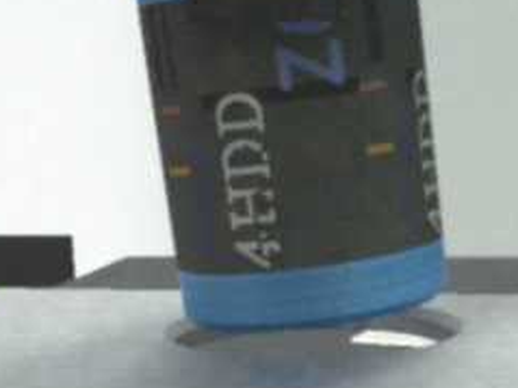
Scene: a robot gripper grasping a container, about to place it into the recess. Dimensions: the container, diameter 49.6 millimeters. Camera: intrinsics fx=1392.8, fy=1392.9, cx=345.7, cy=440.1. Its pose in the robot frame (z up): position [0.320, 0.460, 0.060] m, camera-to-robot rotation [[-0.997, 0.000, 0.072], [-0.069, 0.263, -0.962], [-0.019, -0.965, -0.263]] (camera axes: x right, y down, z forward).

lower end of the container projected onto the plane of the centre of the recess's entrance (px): (317, 324)
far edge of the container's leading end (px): (316, 287)
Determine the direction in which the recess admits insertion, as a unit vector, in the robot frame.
[0.00, 0.00, -1.00]
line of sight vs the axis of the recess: 79.5°
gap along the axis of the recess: 3 mm
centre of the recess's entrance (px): (314, 326)
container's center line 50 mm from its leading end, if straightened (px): (310, 27)
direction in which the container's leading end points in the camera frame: [0.12, 0.96, 0.26]
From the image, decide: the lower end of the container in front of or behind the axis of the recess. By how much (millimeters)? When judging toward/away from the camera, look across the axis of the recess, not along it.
behind, 2 mm
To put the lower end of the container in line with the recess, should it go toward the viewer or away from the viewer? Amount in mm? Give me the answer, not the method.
toward, 2 mm
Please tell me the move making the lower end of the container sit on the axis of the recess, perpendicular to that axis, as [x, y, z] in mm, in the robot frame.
[0.4, 2.1, 0.0]
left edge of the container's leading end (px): (197, 320)
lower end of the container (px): (317, 305)
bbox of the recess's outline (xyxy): [174, 302, 454, 354]
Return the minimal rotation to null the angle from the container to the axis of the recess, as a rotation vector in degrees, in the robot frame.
[0, -6, 0]
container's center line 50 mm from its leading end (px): (281, 29)
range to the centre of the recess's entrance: 26.1 cm
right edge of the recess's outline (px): (453, 322)
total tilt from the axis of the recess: 5.9°
